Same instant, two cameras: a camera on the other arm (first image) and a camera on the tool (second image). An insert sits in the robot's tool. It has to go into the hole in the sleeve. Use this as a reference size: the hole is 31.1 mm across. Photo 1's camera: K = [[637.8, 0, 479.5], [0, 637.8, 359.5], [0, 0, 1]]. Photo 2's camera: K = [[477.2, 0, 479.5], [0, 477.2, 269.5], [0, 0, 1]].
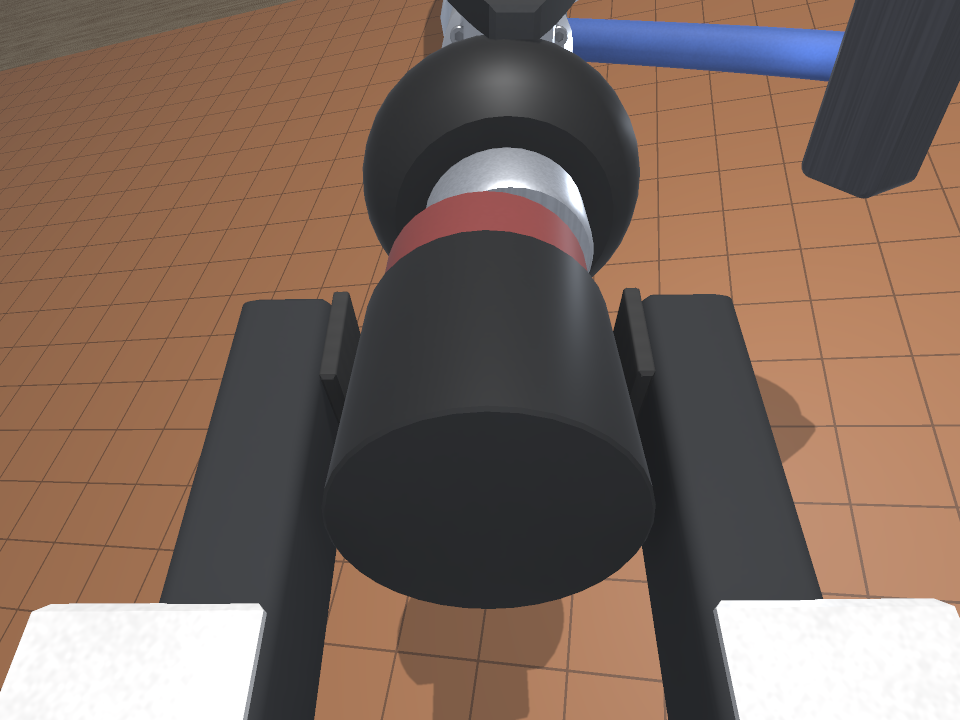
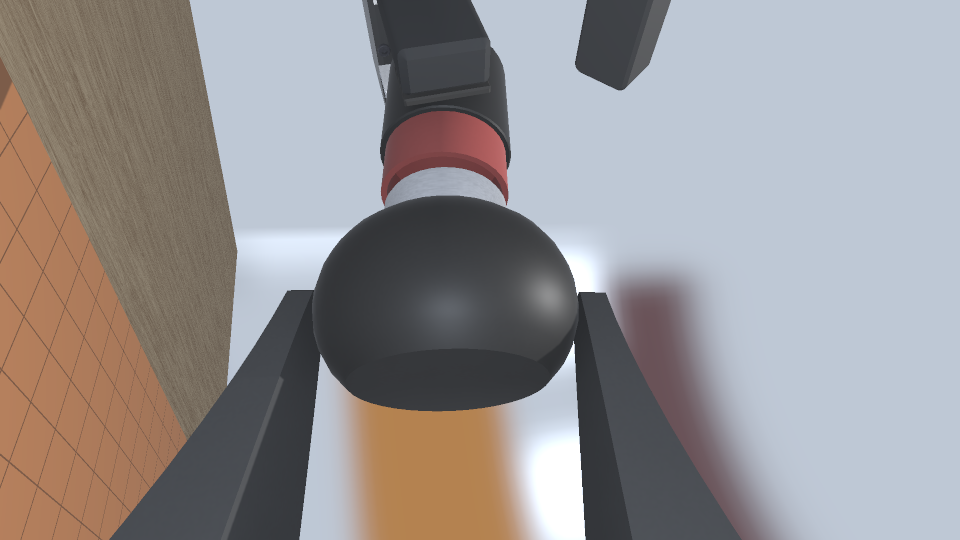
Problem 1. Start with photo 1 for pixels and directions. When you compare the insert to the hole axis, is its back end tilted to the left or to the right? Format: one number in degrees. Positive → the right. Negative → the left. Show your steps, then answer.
Tip at (507, 263)
30 mm back along its center line: (500, 184)
If it were straight, that would be at (503, 188)
The difference has a component of 2.8 px to the left
At about 4.69 px/mm, that's 2.8 / 4.69 = 0.6 mm
Its back end leans asin(0.6 / 30) = 1° that way, so its tip points to the right
Answer: -1

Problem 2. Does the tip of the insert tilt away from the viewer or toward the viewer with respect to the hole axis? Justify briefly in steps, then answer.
Tip at (507, 263)
30 mm back along its center line: (500, 184)
If it were straight, that would be at (503, 188)
The difference has a component of 4.0 px toward the viewer
At about 4.4 px/mm, that's 4.0 / 4.4 = 0.9 mm
Its back end leans asin(0.9 / 30) = 2° that way, so its tip points away from the viewer
Answer: away

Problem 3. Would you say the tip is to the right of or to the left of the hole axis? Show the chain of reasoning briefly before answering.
Tip at (507, 263), hole at (486, 284)
Gap along the axis ≈ 6.1 mm
Pushed straight in, it lands at (508, 282)
Its miss has a component of 22.8 px to the right
Scale that way ≈ 5.85 px/mm
Offset = 22.8 / 5.85 = 3.9 mm
Answer: right
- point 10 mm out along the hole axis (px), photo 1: (485, 254)
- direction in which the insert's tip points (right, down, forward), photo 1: [0.02, 0.67, -0.74]
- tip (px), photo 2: (445, 206)
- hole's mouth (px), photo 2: (445, 198)
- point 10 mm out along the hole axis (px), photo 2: (444, 228)
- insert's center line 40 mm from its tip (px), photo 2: (448, 354)
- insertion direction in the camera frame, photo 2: [-0.02, -0.85, 0.52]
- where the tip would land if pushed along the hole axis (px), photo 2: (446, 188)

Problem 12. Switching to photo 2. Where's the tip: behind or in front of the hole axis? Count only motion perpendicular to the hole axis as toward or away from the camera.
in front

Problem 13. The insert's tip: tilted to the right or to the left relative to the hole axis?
left

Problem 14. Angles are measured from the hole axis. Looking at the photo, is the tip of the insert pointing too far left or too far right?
It's pointing too far left.
